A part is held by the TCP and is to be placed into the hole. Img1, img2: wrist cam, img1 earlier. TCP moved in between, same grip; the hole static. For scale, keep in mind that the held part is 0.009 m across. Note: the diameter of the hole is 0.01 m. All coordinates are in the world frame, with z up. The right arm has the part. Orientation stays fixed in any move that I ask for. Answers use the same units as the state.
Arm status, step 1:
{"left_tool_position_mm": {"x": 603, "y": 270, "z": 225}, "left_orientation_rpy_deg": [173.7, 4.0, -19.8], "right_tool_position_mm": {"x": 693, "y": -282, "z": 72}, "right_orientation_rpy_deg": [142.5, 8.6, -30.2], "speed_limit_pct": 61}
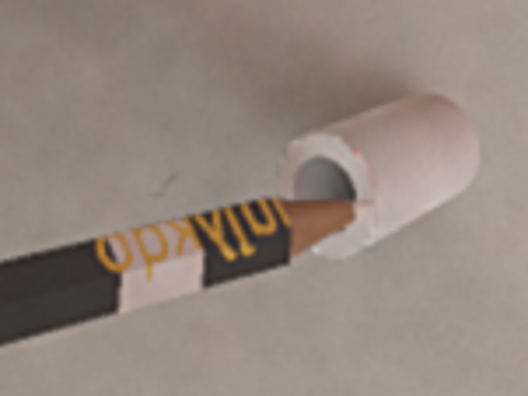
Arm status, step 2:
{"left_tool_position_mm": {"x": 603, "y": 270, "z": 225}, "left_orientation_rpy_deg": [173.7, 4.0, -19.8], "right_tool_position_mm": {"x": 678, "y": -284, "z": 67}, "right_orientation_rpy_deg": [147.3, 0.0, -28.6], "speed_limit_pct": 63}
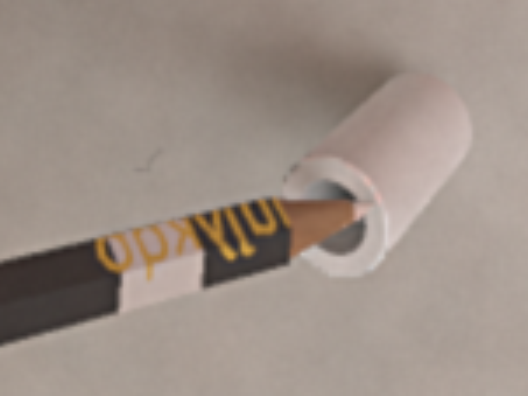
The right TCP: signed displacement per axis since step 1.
{"x": -15, "y": -2, "z": -5}
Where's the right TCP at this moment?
{"x": 678, "y": -284, "z": 67}
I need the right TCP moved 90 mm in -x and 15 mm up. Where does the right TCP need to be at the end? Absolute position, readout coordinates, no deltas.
{"x": 588, "y": -284, "z": 82}
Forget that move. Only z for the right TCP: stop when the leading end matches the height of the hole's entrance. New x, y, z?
{"x": 678, "y": -284, "z": 67}
